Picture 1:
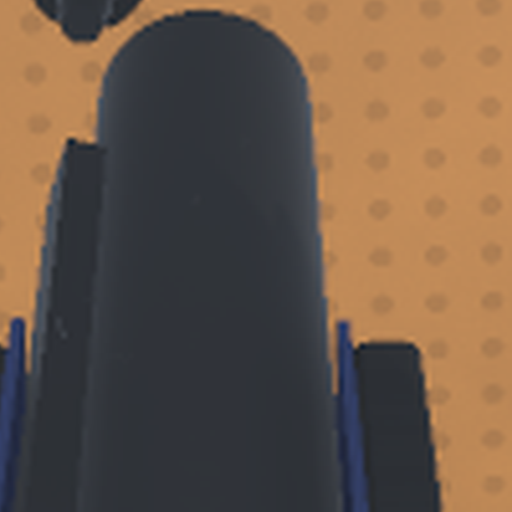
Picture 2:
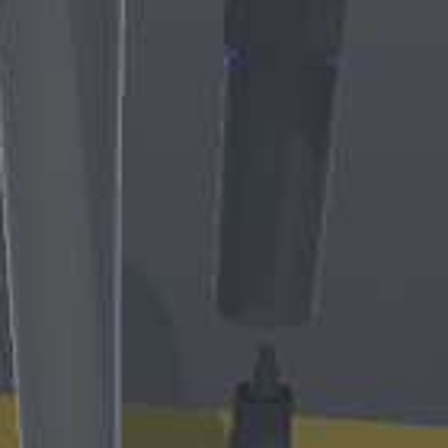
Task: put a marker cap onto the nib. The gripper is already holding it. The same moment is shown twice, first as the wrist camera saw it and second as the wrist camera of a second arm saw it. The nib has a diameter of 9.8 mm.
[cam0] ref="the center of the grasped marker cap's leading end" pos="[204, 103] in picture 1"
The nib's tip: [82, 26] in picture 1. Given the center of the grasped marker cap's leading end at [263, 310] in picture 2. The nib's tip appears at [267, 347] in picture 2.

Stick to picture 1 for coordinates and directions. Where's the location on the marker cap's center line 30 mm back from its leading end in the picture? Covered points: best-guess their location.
[202, 392]
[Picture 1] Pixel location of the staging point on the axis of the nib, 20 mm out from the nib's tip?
[65, 185]
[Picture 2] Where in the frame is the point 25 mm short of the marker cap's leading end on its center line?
[278, 118]
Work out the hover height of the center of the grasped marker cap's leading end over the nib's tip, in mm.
8.8 mm
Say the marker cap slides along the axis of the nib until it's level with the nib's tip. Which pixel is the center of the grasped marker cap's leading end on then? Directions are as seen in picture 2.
[259, 370]
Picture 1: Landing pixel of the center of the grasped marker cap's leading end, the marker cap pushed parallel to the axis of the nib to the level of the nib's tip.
[204, 37]
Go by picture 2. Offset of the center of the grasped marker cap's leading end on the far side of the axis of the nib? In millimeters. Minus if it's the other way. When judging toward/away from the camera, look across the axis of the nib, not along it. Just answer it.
-8.6
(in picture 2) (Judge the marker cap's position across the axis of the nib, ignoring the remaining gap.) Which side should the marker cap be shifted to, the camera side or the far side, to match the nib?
The far side, 8.6 mm.
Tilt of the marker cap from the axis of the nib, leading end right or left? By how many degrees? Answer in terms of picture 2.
0°
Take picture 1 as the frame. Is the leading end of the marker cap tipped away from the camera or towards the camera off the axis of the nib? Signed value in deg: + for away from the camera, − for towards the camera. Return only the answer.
0
